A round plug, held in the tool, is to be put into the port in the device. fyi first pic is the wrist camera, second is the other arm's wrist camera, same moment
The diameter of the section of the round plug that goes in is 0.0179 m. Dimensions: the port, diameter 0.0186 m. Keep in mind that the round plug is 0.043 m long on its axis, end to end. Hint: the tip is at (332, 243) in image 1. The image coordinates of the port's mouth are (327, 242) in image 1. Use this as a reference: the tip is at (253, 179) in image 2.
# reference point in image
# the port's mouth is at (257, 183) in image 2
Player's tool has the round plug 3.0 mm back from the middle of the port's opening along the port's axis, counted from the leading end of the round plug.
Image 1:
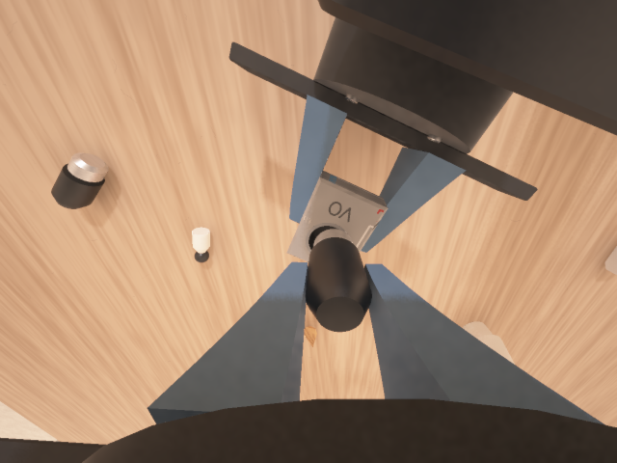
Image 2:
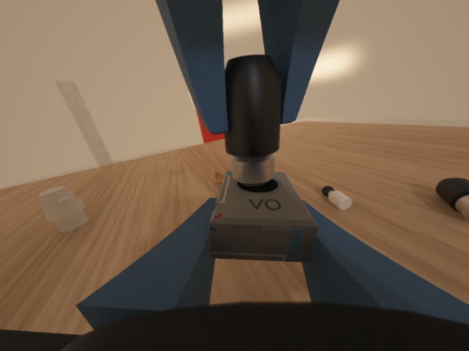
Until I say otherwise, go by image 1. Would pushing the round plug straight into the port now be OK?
Not yet. Tilt the round plug's back end 6 degrees to the left and 3 degrees further from the camera, pivoting on its tip. Shift the round plug 0.0027 m to the left and 0.0016 m further from the camera. Then guide it straight in.
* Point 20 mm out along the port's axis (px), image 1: (323, 267)
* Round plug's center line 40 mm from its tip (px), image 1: (339, 307)
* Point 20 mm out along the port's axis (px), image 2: (259, 138)
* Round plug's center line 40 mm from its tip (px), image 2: (249, 71)
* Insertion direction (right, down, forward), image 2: [0.00, 0.93, 0.38]
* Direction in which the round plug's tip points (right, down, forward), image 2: [0.08, 0.89, 0.44]
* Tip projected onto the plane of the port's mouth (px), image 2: (253, 185)
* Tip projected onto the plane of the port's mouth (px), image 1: (333, 240)
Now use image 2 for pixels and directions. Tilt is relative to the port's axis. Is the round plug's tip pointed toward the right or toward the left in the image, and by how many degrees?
Toward the right, 4°
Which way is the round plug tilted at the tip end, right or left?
Right
